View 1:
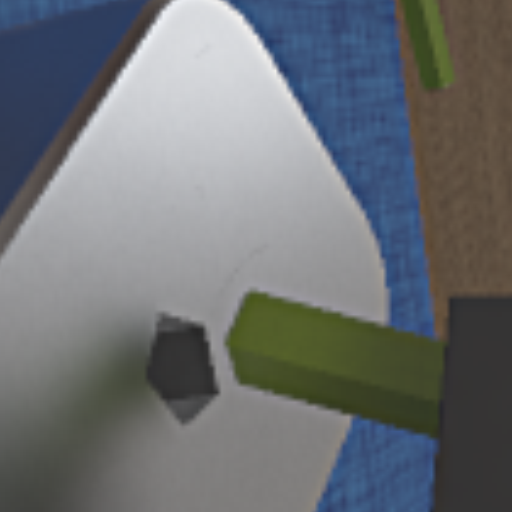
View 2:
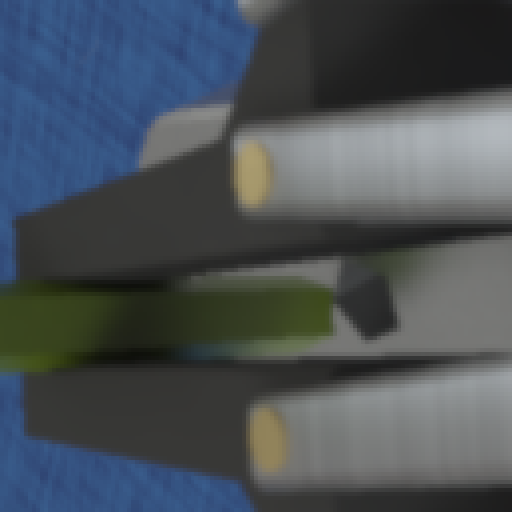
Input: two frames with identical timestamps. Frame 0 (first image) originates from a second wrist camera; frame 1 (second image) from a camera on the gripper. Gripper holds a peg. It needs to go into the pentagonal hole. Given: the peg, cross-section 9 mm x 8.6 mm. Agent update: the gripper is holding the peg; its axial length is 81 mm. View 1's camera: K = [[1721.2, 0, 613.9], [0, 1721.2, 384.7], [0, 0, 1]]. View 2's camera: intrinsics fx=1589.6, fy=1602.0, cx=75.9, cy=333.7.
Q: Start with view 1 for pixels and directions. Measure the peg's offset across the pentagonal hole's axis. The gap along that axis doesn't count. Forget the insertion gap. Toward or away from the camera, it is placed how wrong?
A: Too far away from the camera
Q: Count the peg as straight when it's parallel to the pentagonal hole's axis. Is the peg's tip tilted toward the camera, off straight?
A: Yes.
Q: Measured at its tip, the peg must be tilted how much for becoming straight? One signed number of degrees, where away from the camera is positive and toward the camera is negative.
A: +8°
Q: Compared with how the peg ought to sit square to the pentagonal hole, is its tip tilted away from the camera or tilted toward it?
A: Toward it
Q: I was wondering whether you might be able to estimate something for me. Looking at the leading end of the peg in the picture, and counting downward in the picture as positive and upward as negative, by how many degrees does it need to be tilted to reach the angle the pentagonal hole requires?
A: +22°
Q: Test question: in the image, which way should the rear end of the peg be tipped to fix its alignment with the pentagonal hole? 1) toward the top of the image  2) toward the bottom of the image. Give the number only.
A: 1
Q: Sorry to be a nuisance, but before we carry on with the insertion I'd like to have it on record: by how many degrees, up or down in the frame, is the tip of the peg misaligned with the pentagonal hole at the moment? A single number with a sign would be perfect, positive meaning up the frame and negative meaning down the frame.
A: +22°
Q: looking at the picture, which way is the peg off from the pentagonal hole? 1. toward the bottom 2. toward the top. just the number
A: 2
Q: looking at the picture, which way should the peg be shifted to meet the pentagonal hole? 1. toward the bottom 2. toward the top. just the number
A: 1
